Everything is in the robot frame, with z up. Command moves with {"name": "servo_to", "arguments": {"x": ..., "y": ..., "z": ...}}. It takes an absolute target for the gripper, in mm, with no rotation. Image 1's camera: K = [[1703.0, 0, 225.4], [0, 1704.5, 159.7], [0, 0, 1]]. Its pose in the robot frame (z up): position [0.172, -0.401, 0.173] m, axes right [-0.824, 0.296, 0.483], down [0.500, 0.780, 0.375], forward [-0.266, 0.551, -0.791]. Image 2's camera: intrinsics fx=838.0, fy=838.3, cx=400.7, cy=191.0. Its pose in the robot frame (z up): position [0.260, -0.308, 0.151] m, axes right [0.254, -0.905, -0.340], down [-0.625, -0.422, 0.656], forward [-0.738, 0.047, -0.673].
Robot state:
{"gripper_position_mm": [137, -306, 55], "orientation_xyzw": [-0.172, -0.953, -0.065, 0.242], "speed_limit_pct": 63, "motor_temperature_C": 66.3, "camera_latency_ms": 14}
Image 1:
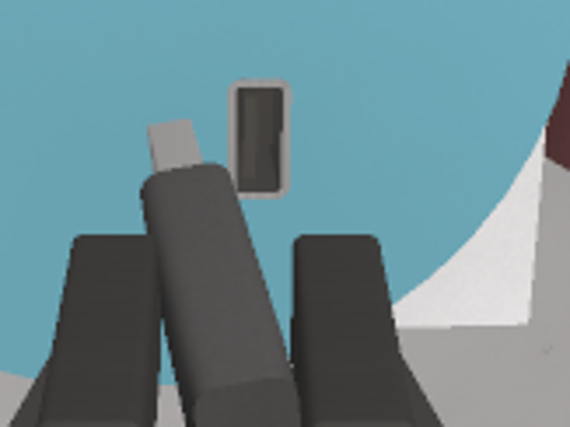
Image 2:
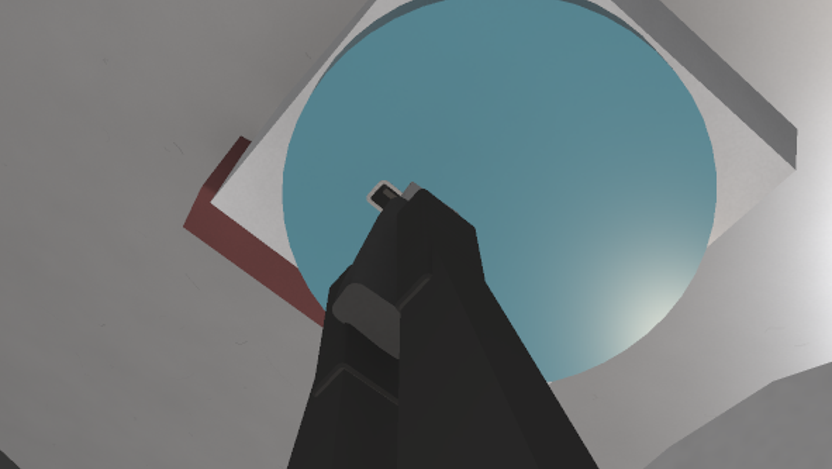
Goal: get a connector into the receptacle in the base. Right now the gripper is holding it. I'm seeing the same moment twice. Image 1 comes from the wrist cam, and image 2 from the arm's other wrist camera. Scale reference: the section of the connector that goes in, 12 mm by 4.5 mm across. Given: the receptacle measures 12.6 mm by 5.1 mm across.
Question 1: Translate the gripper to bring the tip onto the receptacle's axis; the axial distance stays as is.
{"name": "servo_to", "arguments": {"x": 130, "y": -301, "z": 59}}
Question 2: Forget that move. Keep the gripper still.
{"name": "servo_to", "arguments": {"x": 137, "y": -306, "z": 55}}
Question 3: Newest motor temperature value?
66.3 C
